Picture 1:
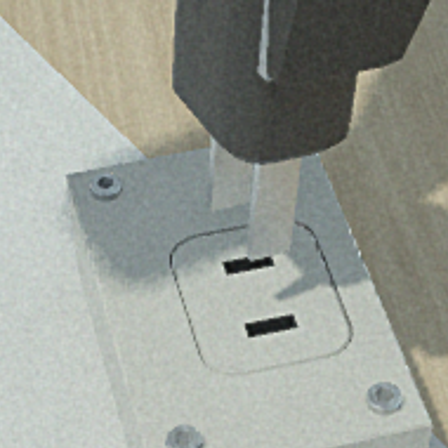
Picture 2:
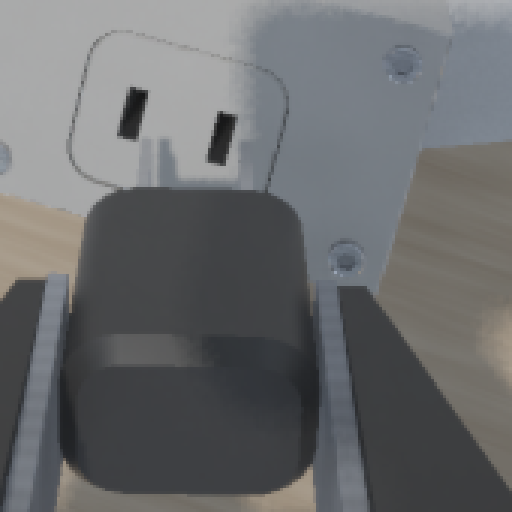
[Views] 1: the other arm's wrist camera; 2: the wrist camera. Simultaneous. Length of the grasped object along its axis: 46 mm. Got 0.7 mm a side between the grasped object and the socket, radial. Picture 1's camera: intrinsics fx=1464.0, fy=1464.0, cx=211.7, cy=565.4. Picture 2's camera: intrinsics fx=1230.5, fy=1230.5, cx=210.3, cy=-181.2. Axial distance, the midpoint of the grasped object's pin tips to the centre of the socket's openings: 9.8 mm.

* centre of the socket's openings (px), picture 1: (259, 294)
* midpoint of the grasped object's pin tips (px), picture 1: (247, 230)
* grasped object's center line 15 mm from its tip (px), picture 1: (256, 139)
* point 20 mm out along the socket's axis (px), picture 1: (261, 195)
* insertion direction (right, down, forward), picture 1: [0.01, 0.52, 0.85]
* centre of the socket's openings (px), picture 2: (177, 126)
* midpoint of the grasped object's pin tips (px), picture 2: (195, 158)
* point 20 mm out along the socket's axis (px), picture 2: (152, 192)
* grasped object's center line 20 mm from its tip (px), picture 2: (193, 257)
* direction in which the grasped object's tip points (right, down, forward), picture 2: [0.00, -0.31, 0.95]
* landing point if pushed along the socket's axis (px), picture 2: (205, 127)
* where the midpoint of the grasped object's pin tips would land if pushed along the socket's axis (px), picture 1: (246, 277)

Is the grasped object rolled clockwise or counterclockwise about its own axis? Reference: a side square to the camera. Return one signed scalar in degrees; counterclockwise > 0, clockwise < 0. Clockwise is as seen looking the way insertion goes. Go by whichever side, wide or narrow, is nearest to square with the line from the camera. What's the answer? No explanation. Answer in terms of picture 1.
30.4

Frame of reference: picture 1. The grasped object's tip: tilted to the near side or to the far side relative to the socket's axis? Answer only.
near side

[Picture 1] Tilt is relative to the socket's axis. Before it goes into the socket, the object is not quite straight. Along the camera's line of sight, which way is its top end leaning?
Away from the camera

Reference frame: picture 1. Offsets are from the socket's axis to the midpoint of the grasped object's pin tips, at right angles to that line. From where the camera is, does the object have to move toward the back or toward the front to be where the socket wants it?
front

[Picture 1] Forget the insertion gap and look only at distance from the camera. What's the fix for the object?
Move it toward the camera.

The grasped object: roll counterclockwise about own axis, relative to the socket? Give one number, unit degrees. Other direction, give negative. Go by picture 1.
11.6

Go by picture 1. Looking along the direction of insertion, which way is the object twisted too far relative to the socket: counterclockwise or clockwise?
counterclockwise

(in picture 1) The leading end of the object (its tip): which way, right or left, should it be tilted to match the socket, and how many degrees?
Right, 4.0°
